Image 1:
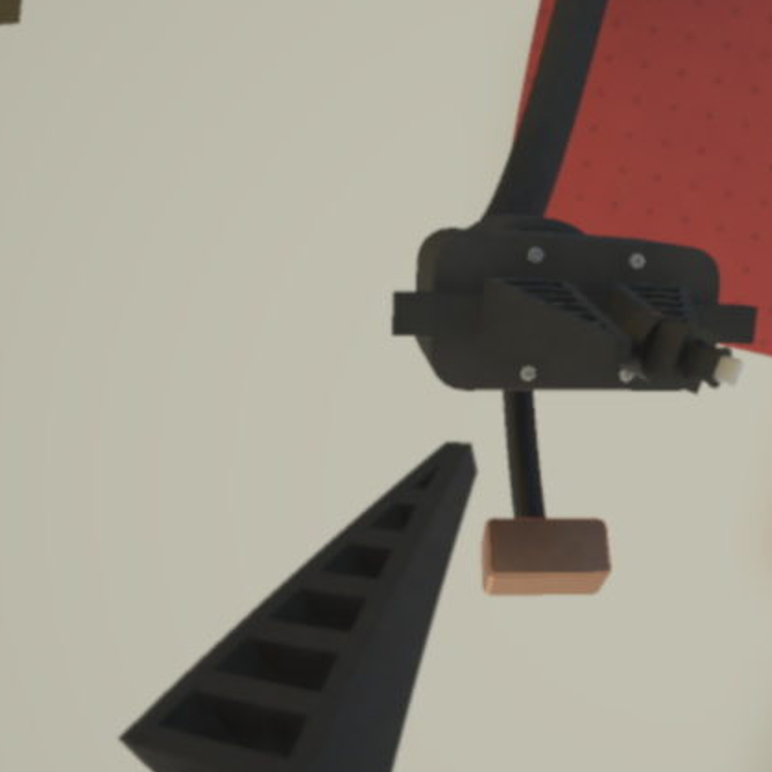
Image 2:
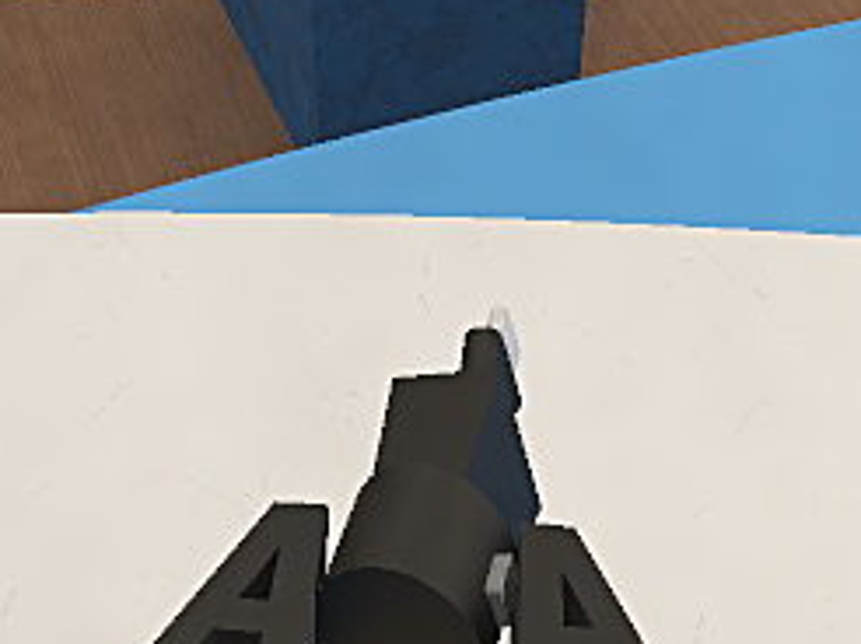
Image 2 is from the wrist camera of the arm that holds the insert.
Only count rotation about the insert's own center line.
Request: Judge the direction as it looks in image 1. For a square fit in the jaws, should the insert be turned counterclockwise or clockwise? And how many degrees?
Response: 19.5 degrees counterclockwise
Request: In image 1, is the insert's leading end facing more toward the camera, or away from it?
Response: Toward
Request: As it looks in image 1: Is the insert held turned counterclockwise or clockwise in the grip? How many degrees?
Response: 19.5 degrees clockwise
